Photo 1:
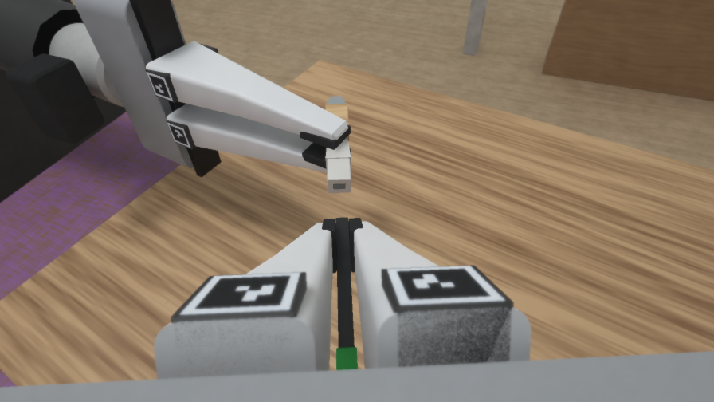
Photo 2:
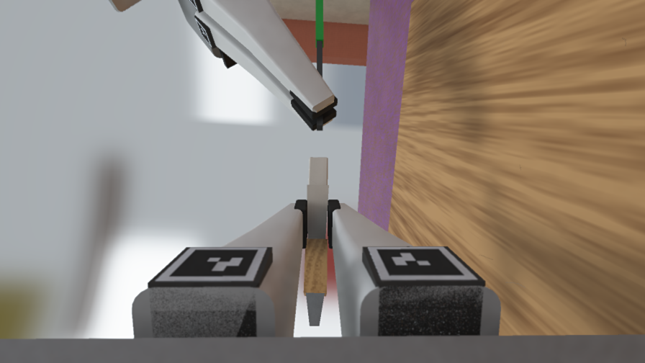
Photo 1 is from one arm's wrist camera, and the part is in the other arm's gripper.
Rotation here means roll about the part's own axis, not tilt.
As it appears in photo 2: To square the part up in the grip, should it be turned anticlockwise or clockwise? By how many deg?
0°
